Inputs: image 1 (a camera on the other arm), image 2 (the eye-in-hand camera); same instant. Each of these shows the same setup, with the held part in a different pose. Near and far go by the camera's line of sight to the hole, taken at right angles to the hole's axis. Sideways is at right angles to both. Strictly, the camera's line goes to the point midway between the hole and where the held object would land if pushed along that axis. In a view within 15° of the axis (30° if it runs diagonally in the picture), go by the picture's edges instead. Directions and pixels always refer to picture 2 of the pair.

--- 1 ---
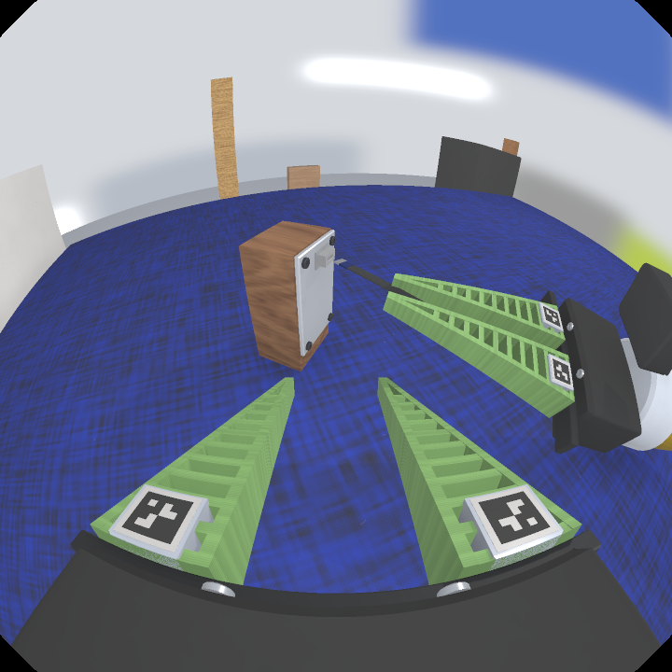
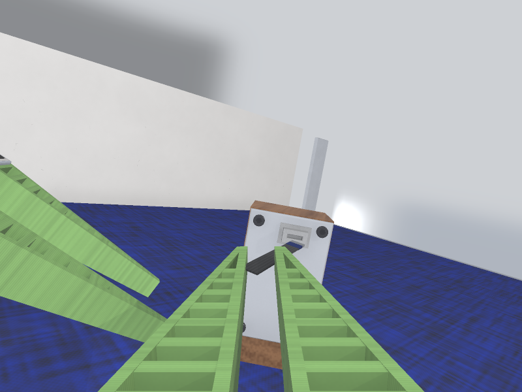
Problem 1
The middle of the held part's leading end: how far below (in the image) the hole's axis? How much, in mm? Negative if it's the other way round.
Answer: +2.1

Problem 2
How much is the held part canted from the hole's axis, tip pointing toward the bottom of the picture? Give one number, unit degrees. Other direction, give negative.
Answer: +2

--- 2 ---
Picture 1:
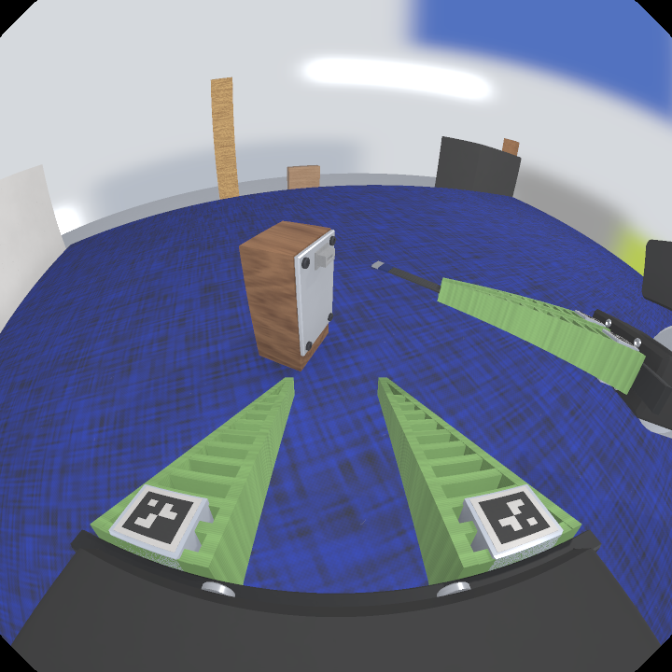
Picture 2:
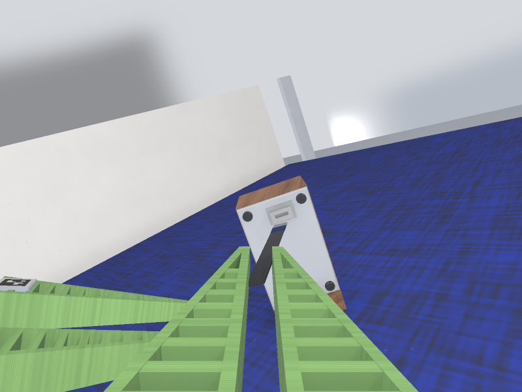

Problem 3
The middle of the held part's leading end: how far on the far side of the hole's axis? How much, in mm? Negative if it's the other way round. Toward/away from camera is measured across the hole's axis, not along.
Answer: -3.2

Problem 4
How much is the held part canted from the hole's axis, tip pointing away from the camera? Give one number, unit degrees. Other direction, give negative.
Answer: -2

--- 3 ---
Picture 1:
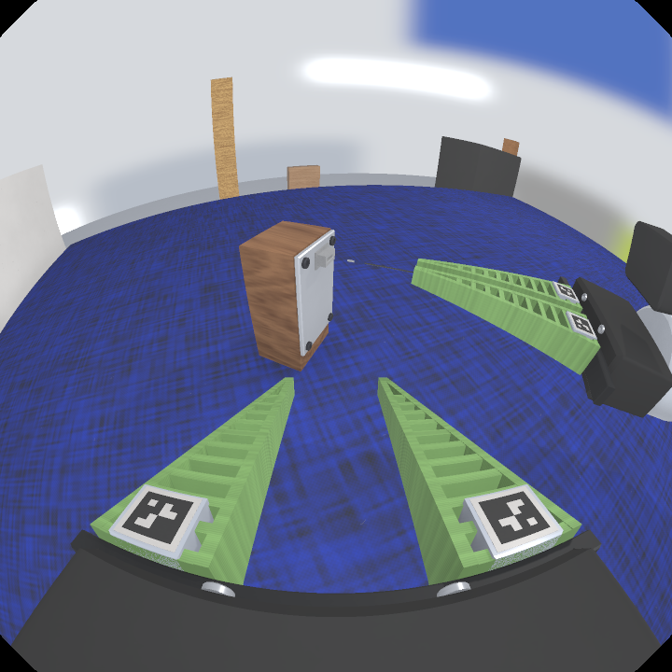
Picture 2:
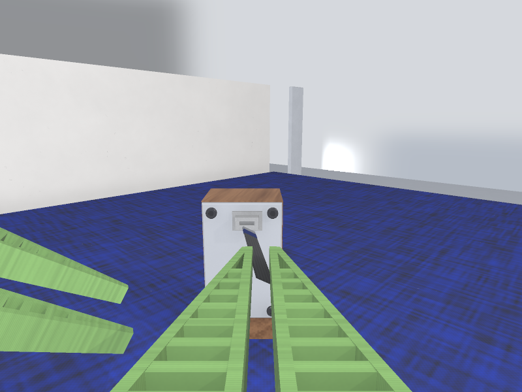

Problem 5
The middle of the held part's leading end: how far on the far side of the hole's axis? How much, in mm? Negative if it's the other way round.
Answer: -0.3

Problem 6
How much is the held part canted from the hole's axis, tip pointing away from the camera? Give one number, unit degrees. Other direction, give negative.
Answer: +1

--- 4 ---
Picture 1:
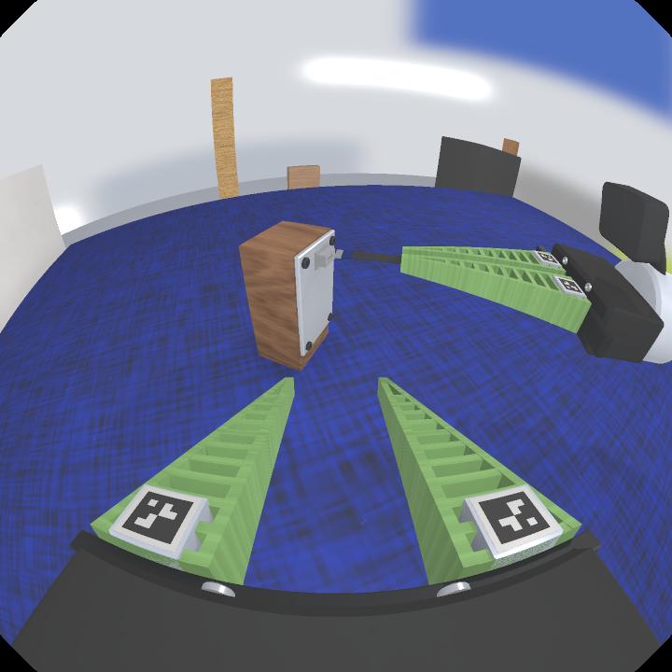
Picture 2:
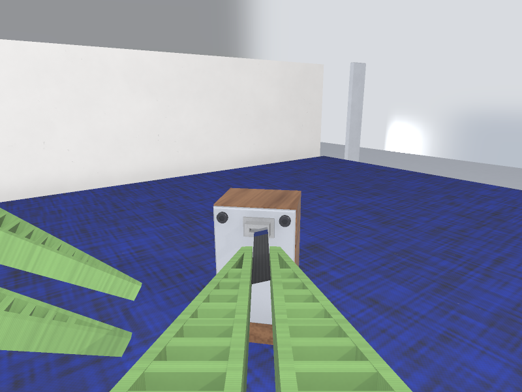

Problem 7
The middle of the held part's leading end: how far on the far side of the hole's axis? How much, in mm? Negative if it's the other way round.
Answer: -2.9

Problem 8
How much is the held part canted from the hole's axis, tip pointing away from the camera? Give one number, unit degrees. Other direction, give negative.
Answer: +7
